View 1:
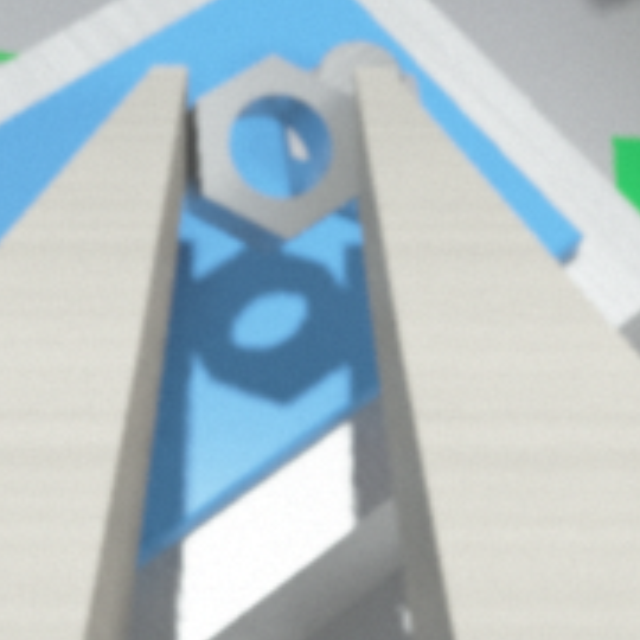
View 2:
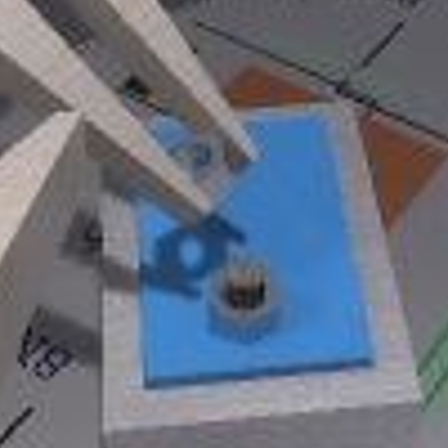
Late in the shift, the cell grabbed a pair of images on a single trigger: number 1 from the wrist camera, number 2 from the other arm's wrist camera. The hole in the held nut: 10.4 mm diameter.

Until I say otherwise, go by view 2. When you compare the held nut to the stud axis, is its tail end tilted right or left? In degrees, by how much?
Left, 20 degrees

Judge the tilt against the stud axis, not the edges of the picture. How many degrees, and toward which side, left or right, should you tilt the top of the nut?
20 degrees, right

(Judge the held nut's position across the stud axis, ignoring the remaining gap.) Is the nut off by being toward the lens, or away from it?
Away from the lens, 19 mm.
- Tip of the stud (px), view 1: (360, 74)
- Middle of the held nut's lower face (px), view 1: (259, 166)
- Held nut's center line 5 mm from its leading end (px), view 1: (271, 154)
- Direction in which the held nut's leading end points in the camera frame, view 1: [-0.23, 0.32, 0.92]
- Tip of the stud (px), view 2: (243, 269)
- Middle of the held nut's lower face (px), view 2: (205, 183)
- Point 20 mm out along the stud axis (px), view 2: (241, 210)
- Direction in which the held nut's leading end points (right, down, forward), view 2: [0.35, 0.66, 0.66]
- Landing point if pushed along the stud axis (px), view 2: (207, 209)
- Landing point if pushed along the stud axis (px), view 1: (257, 210)
